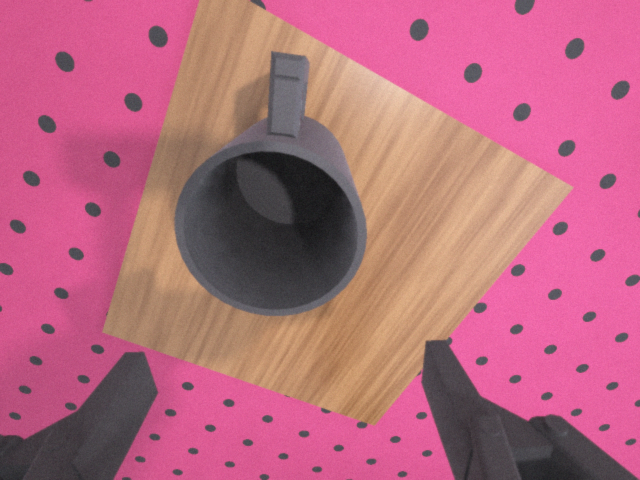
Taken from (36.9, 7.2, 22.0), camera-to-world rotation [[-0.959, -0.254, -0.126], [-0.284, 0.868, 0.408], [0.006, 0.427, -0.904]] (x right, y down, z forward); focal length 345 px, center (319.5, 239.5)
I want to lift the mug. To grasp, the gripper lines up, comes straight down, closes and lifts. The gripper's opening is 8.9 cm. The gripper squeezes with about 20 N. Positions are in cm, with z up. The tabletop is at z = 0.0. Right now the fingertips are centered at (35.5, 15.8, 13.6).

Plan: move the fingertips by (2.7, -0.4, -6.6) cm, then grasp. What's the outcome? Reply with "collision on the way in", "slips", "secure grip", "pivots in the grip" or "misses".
collision on the way in
